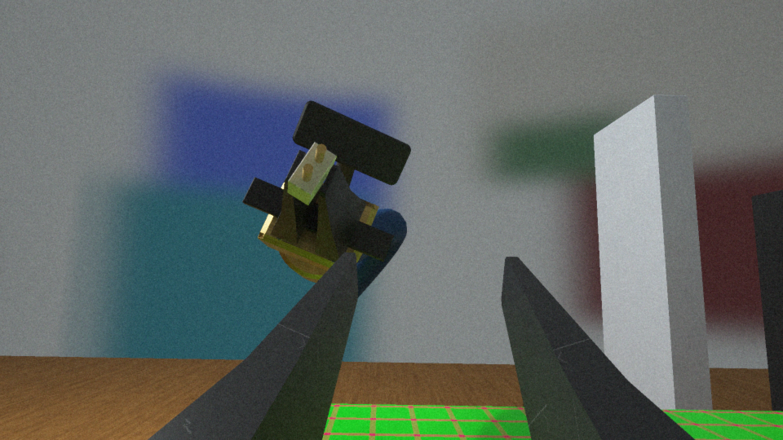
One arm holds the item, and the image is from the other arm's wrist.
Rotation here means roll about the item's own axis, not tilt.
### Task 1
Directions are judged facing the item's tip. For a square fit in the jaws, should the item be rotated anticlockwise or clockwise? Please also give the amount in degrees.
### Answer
8 deg anticlockwise
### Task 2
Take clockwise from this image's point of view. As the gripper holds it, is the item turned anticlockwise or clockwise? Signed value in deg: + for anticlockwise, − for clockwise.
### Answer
-8
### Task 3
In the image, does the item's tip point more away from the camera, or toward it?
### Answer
Toward
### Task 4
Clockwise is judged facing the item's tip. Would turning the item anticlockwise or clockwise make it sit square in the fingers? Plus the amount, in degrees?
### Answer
8 deg anticlockwise
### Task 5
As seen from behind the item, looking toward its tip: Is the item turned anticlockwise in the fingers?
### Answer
Yes
